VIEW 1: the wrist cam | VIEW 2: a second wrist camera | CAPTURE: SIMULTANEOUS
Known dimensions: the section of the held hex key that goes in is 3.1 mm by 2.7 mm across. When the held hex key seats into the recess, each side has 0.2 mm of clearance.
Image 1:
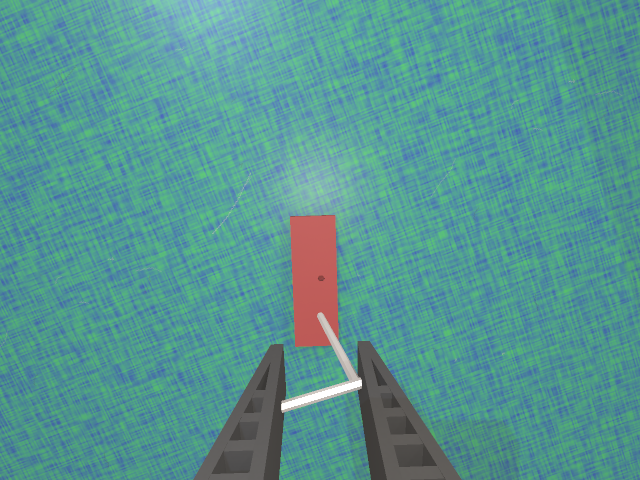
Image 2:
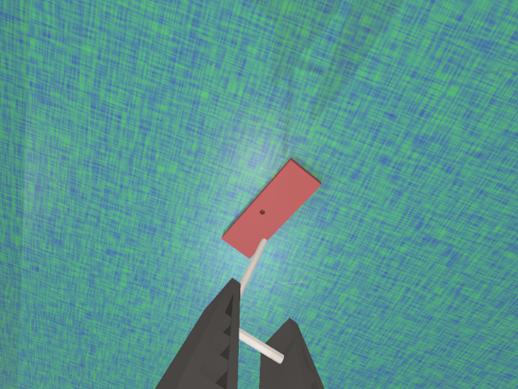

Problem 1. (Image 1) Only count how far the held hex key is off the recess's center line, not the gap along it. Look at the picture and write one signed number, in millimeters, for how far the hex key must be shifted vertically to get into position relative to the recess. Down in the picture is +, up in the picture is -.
-7 mm

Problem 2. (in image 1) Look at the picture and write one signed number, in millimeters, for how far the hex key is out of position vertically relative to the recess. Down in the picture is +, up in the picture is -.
+7 mm

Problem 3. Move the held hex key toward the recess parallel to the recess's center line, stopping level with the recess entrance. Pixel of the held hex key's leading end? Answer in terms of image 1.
(319,291)

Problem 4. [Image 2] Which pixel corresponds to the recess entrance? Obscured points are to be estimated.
(262,212)

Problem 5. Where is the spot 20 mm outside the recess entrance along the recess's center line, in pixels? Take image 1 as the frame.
(321,287)

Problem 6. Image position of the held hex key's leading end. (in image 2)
(264,240)

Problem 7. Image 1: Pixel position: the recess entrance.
(321,278)

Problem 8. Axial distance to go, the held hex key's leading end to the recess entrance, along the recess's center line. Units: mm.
43 mm

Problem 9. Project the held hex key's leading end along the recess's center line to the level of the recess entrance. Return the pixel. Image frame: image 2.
(270,205)

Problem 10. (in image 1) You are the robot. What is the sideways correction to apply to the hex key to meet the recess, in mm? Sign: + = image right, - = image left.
+1 mm

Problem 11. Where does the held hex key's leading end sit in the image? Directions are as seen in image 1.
(320,315)

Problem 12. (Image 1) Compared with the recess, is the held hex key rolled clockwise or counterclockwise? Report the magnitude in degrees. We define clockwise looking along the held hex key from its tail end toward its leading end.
Can't tell exactly from this view: somewhere between 20° clockwise and 22° counterclockwise. A closer look or another angle would help.

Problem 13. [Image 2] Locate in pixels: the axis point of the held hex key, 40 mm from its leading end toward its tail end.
(243,282)

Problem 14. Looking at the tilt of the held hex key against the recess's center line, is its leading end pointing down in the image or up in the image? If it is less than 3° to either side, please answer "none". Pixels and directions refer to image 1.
none

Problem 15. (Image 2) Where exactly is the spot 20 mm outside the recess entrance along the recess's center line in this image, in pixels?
(258,227)

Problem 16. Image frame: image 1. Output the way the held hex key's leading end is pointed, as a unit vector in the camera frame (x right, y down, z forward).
[-0.16, -0.13, 0.98]

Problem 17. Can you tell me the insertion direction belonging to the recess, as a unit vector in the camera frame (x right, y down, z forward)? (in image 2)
[0.11, -0.40, 0.91]

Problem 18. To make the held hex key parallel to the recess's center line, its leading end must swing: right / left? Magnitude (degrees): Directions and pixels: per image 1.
Right, 9°

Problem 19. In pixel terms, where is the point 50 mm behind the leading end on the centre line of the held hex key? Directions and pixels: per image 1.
(345,361)

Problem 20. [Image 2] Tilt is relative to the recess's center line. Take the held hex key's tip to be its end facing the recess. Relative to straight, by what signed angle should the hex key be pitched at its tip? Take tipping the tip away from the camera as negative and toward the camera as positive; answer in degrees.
+4°

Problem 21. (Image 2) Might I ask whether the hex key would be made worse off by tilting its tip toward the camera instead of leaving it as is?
No
